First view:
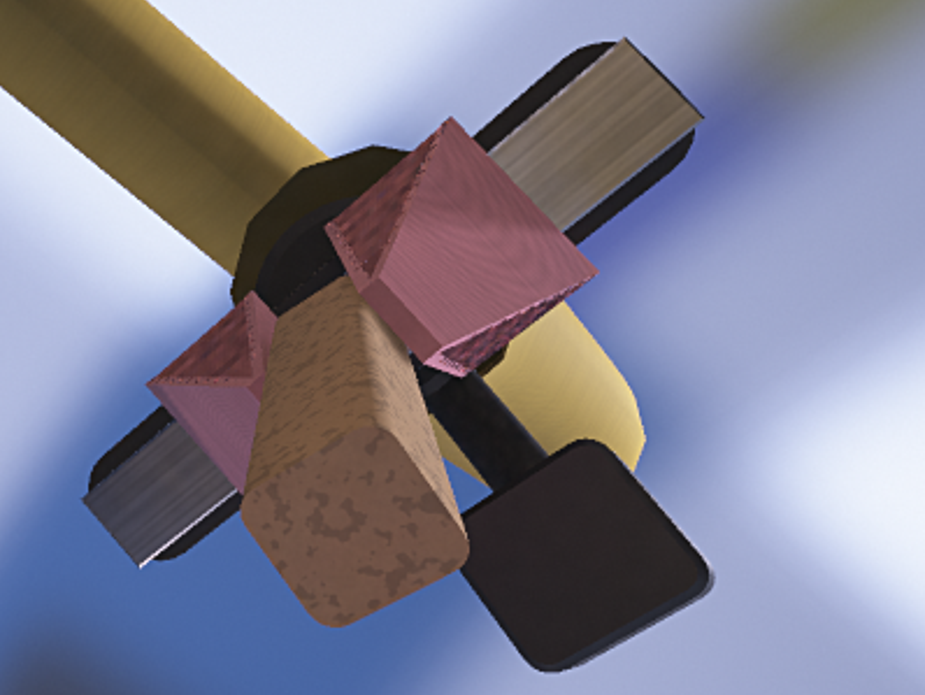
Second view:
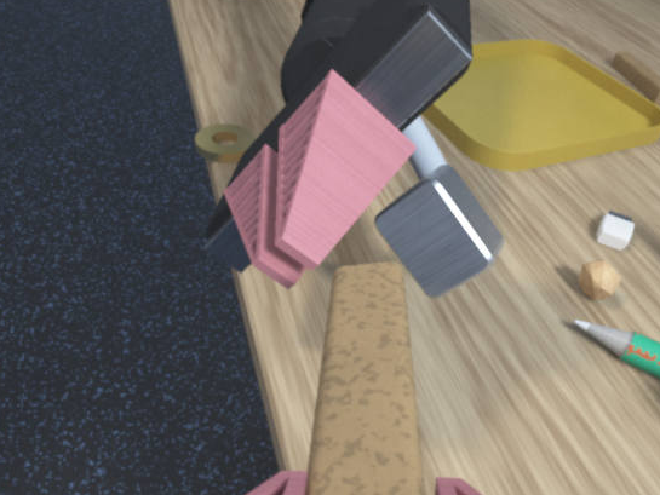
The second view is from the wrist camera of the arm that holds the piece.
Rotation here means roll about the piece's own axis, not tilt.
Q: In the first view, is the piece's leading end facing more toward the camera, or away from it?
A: Toward
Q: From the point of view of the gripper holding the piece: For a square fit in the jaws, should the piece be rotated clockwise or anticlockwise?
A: Clockwise
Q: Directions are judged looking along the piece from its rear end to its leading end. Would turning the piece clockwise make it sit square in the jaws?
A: Yes
